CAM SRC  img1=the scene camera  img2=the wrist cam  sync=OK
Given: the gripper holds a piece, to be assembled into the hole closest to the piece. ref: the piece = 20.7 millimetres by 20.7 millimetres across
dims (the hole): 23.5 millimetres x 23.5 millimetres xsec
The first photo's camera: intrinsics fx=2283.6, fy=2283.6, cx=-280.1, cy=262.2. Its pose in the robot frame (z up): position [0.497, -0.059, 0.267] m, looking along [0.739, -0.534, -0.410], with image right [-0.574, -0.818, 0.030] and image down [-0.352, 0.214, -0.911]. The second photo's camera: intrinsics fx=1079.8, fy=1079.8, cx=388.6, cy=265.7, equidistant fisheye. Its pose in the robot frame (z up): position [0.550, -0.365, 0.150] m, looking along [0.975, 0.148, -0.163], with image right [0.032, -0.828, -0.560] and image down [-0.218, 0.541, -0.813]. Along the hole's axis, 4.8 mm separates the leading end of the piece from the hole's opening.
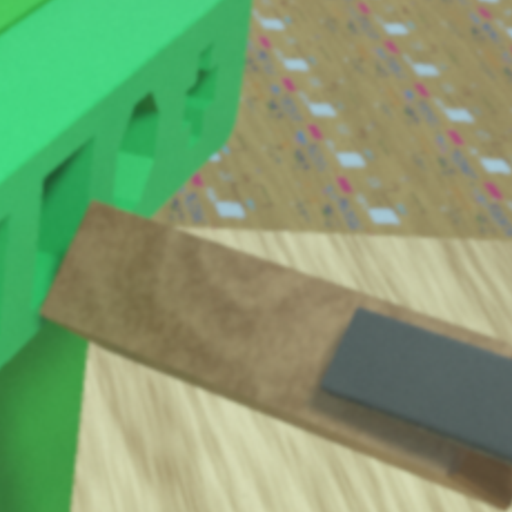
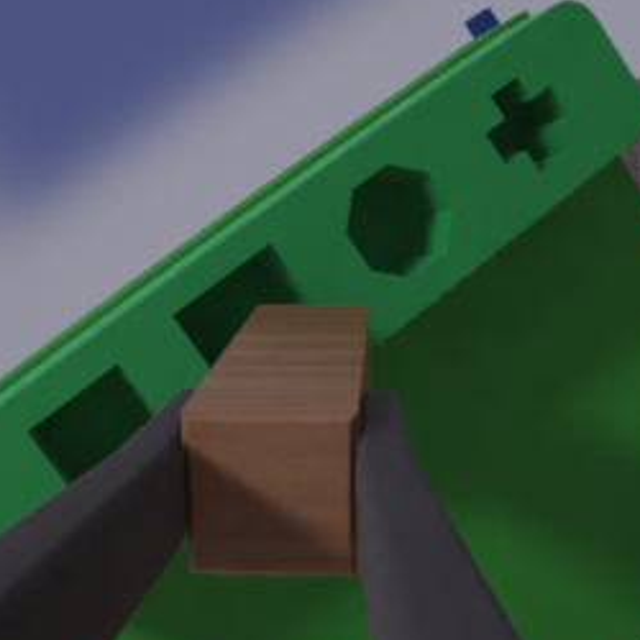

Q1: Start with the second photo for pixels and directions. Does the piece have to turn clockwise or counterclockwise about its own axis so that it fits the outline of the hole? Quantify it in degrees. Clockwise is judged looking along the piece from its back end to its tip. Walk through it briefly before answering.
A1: Across its tip, its midline runs from (265, 357) to (364, 358)
Matched to the hole, that would run from (274, 385) to (355, 330)
So it's rolled about 35° clockwise
So: Counterclockwise, 35°
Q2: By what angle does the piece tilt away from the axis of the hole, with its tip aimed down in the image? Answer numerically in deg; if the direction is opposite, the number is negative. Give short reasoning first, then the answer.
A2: Tip at (314, 358)
50 mm back along its center line: (291, 431)
If it were straight, that would be at (408, 372)
The difference has a component of 58.7 px down in the image
At about 6.94 px/mm, that's 58.7 / 6.94 = 8.5 mm
Its back end leans asin(8.5 / 50) = 10° that way, so its tip points up in the image
So: -10
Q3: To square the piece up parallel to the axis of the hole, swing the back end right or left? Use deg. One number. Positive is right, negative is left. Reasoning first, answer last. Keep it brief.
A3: Tip at (314, 358)
50 mm back along its center line: (291, 431)
If it were straight, that would be at (408, 372)
The difference has a component of 109.5 px left
At about 6.66 px/mm, that's 109.5 / 6.66 = 16.4 mm
Its back end leans asin(16.4 / 50) = 19° that way, so its tip points right
So: 19
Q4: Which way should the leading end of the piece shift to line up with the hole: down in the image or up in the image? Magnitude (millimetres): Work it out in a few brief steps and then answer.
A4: Tip at (314, 358), hole at (257, 328)
Gap along the axis ≈ 4.8 mm
Pushed straight in, it lands at (308, 357)
Its miss has a component of 28.6 px down in the image
Scale that way ≈ 5.23 px/mm
Offset = 28.6 / 5.23 = 5.5 mm
So: Up, 5.5 mm
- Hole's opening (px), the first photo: (63, 221)
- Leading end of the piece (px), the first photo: (94, 274)
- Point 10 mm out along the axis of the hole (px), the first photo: (121, 234)
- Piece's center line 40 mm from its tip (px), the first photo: (290, 348)
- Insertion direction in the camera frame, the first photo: [-0.87, -0.22, 0.43]
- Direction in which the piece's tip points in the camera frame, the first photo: [-0.64, -0.28, 0.72]
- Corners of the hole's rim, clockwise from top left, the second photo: (172, 315), (270, 242), (340, 341), (245, 415)
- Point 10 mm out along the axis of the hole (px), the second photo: (269, 329)
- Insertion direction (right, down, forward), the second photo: [-0.33, 0.04, 0.94]
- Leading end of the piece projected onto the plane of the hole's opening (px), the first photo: (68, 268)
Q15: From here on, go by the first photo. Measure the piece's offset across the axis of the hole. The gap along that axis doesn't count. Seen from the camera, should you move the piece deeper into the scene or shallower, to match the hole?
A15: Shallower
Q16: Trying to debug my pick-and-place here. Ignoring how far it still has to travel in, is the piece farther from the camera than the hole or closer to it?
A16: Farther
